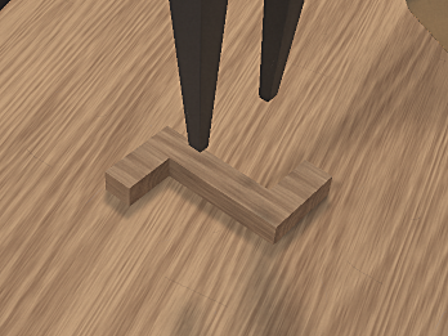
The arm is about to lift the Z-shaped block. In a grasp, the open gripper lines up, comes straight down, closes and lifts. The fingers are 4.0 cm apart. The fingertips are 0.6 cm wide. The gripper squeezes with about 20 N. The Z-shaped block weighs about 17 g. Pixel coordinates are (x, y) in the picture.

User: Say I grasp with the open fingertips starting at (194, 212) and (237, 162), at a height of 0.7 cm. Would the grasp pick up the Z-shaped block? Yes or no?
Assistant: Yes
